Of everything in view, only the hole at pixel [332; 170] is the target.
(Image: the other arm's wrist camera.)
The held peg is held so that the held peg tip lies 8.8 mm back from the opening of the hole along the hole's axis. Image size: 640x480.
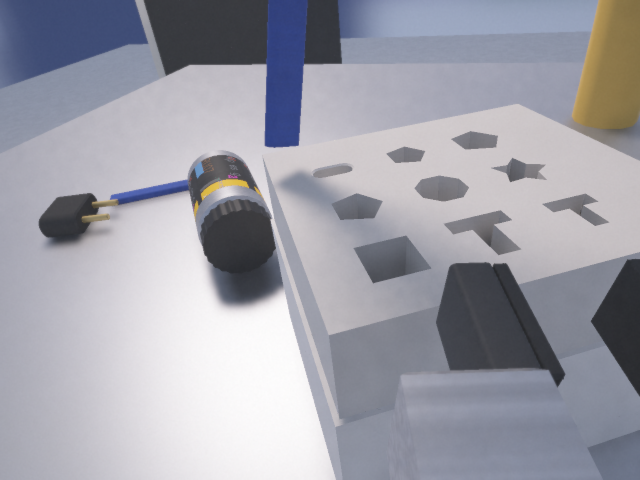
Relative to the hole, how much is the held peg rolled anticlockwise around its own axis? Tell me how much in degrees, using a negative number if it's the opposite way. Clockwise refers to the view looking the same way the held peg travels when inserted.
+23
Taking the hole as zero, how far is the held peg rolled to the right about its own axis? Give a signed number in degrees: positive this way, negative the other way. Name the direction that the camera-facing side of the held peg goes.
+23
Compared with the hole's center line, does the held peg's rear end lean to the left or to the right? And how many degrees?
11° right
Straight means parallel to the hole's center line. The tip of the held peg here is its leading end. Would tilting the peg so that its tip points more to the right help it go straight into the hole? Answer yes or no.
yes
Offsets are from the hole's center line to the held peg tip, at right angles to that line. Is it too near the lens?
No
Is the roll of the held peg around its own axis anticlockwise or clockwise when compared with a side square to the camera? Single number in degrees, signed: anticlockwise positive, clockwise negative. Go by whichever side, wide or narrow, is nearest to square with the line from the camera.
+33
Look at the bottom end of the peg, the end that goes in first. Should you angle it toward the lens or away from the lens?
away
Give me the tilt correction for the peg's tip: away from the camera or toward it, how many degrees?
Away from the camera, 11°
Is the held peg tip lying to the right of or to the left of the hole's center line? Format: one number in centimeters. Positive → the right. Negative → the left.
-1.54
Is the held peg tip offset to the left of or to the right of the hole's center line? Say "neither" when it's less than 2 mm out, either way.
left
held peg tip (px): (281, 145)
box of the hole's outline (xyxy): [312, 163, 352, 176]
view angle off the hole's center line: 64°
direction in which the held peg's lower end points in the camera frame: [-0.08, 0.91, 0.41]
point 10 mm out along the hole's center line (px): (330, 141)
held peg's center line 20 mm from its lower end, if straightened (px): (271, 82)
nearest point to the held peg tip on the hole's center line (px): (330, 145)
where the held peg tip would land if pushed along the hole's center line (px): (285, 169)
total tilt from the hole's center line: 15°
